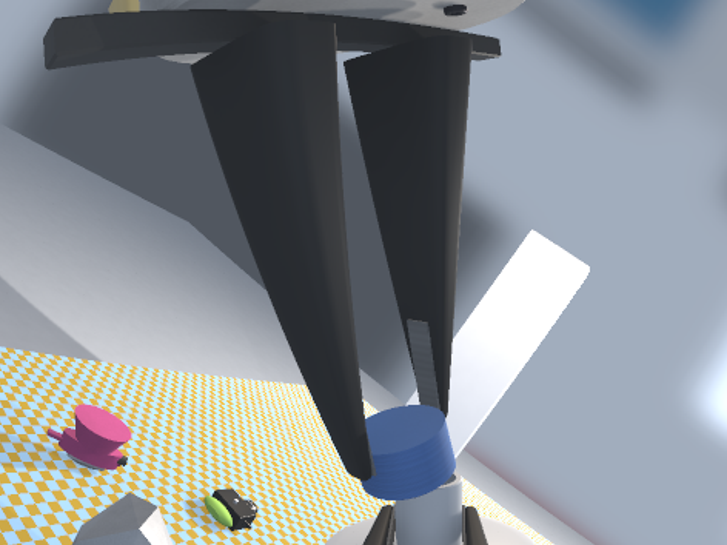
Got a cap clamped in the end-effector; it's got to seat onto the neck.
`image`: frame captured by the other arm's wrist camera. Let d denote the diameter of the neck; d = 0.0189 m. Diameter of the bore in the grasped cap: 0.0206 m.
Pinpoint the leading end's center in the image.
(408, 472)

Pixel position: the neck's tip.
(428, 477)

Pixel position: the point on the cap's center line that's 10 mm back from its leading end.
(399, 440)

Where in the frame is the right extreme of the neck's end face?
(462, 476)

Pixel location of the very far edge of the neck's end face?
(427, 467)

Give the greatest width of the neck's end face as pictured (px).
68

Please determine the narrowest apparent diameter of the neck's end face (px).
22

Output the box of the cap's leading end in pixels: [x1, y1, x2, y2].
[362, 447, 455, 501]

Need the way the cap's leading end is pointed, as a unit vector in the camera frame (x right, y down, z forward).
[0.20, 0.94, 0.27]

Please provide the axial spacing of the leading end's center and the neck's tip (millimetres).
4.0

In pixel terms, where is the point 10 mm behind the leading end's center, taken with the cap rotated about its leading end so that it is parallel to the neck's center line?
(407, 436)

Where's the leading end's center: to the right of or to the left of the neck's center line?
Left

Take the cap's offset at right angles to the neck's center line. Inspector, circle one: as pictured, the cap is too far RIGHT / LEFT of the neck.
Left

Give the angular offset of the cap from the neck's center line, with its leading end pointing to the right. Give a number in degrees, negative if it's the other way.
13

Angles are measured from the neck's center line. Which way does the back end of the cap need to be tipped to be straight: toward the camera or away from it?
The back end needs to be tipped away from the camera.

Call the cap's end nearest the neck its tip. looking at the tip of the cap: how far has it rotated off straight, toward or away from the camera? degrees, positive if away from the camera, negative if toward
+13°

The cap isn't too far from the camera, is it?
No, it isn't.

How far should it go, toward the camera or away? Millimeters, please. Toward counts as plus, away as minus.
-7.7 mm

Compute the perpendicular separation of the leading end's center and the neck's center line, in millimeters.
9.3
